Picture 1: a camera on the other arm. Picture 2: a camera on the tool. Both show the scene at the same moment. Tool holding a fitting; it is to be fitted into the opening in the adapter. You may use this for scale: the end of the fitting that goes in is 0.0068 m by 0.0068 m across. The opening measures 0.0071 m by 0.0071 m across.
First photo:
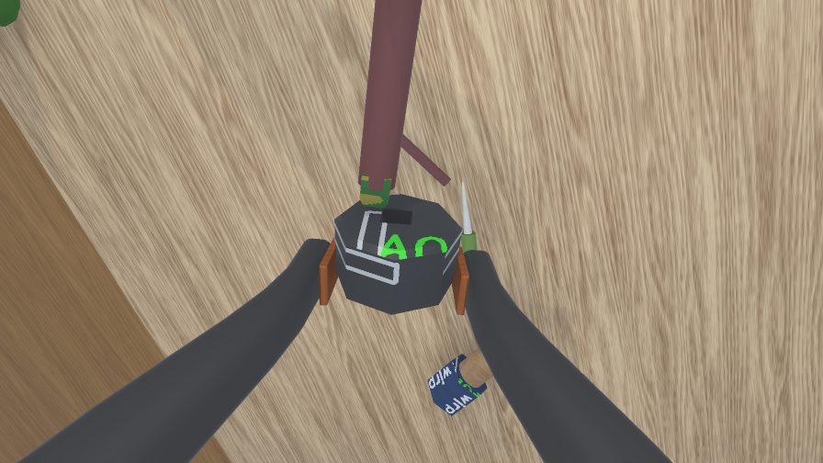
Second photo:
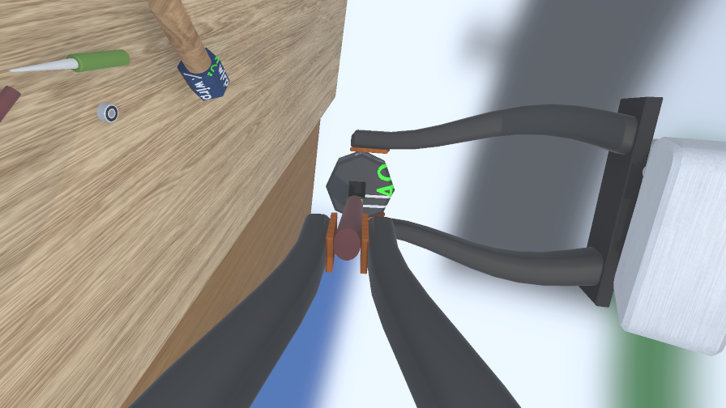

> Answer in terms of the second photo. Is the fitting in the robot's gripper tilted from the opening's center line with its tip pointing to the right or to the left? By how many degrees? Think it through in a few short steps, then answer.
Tip at (354, 203)
50 mm back along its center line: (349, 231)
If it were straight, that would be at (352, 244)
The difference has a component of 2.8 px to the left
At about 3.22 px/mm, that's 2.8 / 3.22 = 0.9 mm
Its back end leans asin(0.9 / 50) = 1° that way, so its tip points to the right
Answer: 1 degree right
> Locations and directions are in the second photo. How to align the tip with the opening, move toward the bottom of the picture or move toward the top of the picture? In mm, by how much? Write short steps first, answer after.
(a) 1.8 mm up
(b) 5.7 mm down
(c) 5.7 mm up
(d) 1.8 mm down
Tip at (354, 203), opening at (357, 189)
Gap along the axis ≈ 2.9 mm
Pushed straight in, it lands at (354, 201)
Its miss has a component of 12.1 px toward the bottom of the picture
Scale that way ≈ 2.14 px/mm
Offset = 12.1 / 2.14 = 5.7 mm
Answer: c
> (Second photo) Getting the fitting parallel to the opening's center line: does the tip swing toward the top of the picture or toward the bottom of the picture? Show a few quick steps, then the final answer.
Tip at (354, 203)
50 mm back along its center line: (349, 231)
If it were straight, that would be at (352, 244)
The difference has a component of 12.8 px toward the top of the picture
At about 3.03 px/mm, that's 12.8 / 3.03 = 4.2 mm
Its back end leans asin(4.2 / 50) = 5° that way, so its tip points toward the bottom of the picture
Answer: Up
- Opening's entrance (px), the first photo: (396, 216)
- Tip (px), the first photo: (374, 202)
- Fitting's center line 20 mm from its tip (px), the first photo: (384, 121)
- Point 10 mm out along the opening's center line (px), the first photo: (398, 178)
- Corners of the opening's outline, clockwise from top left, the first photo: (383, 208), (411, 210), (410, 224), (381, 222)
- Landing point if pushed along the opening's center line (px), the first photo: (374, 213)
